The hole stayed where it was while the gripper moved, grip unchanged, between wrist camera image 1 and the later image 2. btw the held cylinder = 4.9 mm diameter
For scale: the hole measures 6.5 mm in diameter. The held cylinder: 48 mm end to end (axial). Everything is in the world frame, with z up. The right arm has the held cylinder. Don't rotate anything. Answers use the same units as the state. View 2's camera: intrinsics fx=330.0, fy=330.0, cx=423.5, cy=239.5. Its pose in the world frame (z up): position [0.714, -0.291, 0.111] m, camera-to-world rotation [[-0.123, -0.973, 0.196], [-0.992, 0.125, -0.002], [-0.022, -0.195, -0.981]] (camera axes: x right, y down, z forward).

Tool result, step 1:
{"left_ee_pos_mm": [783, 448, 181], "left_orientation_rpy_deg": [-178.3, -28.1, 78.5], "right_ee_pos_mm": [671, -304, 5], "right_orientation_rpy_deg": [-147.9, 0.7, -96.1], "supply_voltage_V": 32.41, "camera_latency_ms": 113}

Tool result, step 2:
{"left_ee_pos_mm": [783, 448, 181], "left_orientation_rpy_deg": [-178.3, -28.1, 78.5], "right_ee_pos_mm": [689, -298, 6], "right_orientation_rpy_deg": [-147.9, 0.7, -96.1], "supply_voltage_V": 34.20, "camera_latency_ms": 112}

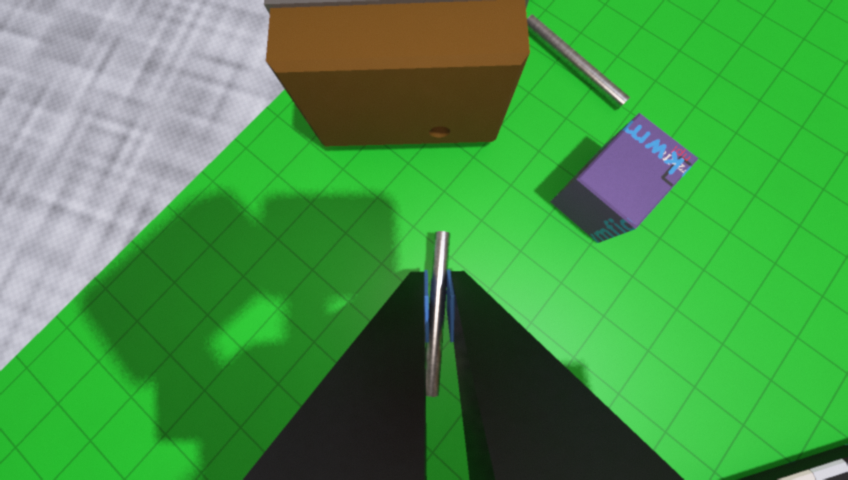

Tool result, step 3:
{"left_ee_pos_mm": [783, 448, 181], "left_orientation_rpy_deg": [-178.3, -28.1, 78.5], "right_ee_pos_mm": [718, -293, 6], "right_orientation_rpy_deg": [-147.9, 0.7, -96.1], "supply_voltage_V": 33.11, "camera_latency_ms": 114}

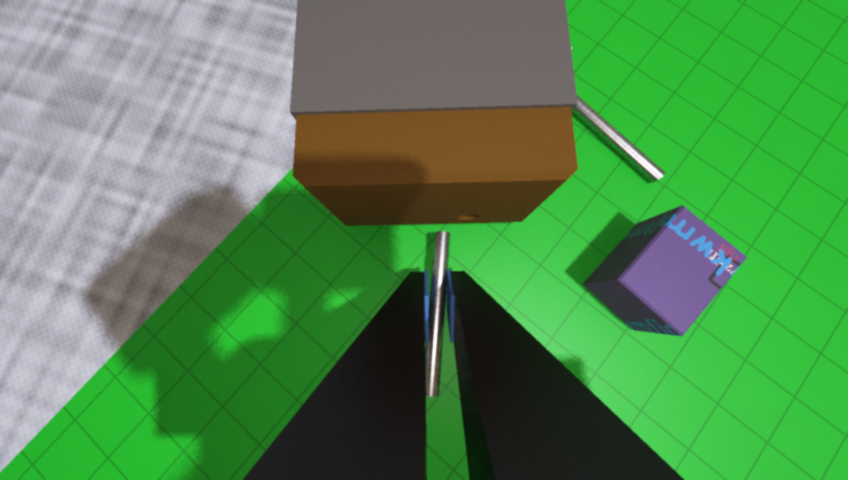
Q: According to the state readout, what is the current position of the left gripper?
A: [783, 448, 181]
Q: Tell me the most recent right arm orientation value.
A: [-147.9, 0.7, -96.1]
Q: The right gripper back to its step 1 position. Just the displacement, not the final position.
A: [-47, -11, -1]
